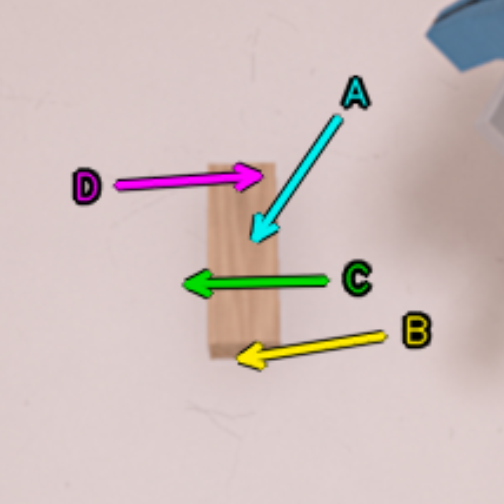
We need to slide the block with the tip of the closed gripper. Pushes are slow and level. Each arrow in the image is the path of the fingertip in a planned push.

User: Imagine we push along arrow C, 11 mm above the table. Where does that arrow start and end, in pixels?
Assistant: From (324, 280) to (188, 284)

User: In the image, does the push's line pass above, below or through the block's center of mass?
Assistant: Below it

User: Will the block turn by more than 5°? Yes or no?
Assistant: Yes
